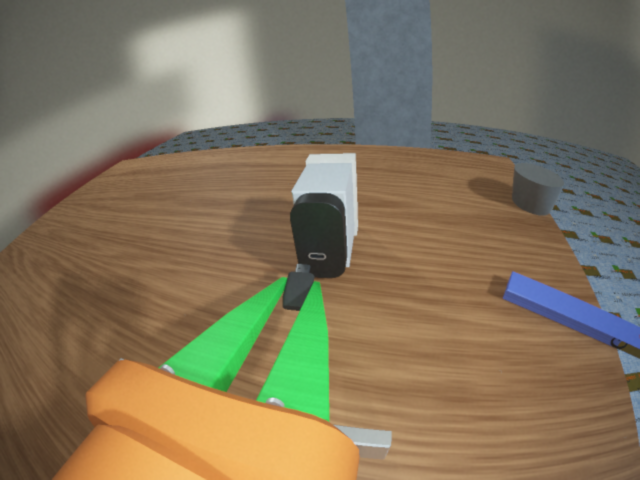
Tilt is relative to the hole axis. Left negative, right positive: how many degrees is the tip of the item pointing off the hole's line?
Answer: -5°
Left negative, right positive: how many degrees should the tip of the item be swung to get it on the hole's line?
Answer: 5°
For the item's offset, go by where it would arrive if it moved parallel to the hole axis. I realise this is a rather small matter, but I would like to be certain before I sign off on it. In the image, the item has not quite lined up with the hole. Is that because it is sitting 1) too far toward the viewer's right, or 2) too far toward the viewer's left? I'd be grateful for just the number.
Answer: 2
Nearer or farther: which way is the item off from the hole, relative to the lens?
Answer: Farther
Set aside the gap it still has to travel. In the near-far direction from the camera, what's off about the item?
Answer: It's too far from the camera.
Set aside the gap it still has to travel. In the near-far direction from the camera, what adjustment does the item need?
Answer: Move it nearer the camera.
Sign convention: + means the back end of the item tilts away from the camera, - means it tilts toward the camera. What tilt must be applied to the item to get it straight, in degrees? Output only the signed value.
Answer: -8
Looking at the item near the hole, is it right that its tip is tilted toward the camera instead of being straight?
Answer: Yes
